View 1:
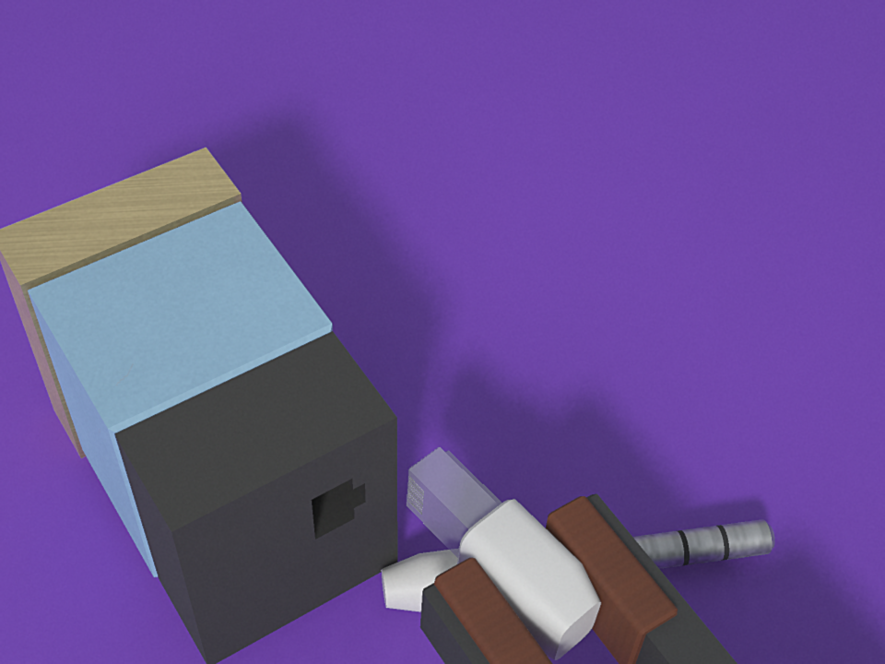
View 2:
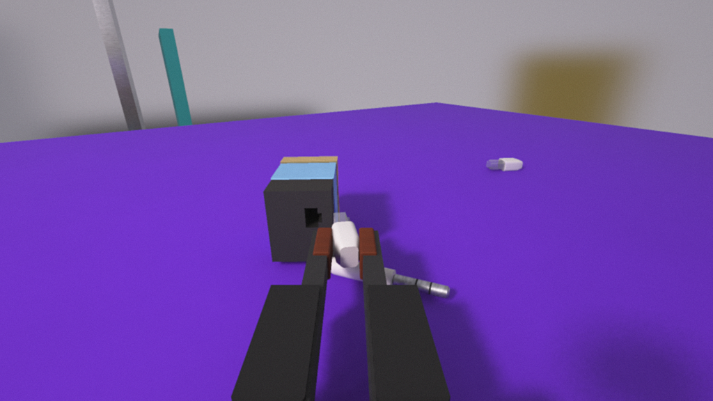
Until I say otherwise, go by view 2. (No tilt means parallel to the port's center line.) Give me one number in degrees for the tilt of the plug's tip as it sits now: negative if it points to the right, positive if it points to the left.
+9°
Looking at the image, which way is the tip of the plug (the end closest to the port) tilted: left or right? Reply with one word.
left
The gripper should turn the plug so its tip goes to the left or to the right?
So the tip goes to the right.
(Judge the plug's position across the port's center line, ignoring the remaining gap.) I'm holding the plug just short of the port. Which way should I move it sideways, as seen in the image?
Left.
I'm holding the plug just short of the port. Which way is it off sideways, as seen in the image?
Right.
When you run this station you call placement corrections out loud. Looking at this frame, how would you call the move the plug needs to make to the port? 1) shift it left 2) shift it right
1
